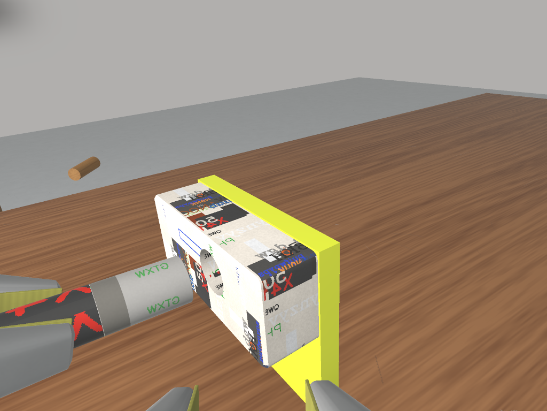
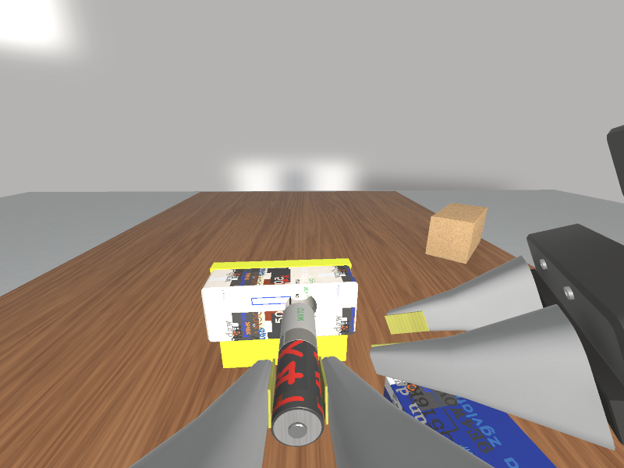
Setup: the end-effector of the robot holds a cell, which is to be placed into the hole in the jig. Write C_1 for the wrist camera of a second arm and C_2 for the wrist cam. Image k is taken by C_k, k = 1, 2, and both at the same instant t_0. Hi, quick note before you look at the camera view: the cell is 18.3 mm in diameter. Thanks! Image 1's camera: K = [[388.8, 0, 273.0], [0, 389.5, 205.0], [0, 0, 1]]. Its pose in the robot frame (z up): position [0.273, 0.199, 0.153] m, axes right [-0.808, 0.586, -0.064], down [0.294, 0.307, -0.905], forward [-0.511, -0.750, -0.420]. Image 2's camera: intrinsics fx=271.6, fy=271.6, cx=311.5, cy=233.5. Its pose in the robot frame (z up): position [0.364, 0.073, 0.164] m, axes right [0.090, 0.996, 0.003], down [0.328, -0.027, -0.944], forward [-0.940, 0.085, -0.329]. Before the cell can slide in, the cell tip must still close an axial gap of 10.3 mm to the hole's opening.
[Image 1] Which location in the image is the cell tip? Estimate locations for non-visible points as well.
[184, 278]
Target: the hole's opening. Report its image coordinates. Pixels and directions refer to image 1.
[211, 272]
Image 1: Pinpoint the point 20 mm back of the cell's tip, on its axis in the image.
[130, 298]
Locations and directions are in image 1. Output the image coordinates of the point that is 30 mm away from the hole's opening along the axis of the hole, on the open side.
[134, 304]
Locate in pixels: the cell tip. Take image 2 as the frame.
[298, 316]
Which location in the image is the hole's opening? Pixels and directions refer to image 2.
[301, 306]
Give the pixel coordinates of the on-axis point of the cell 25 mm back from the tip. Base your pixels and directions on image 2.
[298, 346]
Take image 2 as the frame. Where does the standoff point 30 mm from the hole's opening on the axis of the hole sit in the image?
[303, 341]
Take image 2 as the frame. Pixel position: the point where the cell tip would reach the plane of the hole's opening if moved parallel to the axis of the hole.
[297, 305]
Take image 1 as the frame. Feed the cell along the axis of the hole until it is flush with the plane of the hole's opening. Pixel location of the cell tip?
[208, 268]
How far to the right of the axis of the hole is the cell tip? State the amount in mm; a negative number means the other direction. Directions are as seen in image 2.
-1.9
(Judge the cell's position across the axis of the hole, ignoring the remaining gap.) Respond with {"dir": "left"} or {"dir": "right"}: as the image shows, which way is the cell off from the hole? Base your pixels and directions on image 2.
{"dir": "left"}
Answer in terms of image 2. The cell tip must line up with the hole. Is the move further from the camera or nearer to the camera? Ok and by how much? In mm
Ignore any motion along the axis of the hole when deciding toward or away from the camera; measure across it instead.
0.9 mm further
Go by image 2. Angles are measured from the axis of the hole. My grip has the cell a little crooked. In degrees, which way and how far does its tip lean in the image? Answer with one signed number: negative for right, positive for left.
-2°
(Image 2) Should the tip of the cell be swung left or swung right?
It should be swung left.
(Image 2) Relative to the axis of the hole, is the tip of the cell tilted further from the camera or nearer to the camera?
further
